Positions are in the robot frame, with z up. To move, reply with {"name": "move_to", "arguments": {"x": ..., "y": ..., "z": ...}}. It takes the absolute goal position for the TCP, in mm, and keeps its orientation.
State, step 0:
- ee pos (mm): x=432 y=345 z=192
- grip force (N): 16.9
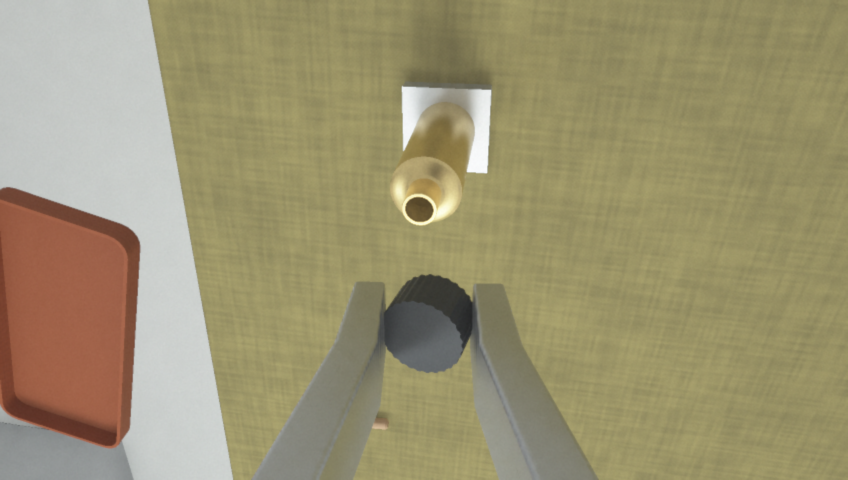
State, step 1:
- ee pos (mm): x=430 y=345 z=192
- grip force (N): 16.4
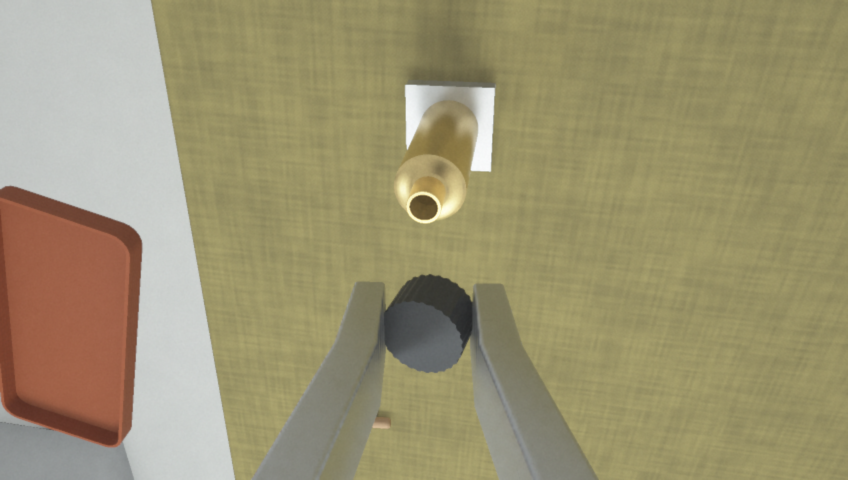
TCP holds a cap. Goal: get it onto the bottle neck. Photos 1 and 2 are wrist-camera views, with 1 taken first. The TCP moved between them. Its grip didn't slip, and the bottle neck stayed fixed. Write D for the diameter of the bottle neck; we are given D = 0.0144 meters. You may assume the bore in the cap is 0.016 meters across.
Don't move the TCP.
{"name": "move_to", "arguments": {"x": 430, "y": 345, "z": 192}}
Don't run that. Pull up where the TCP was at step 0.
x=432 y=345 z=192
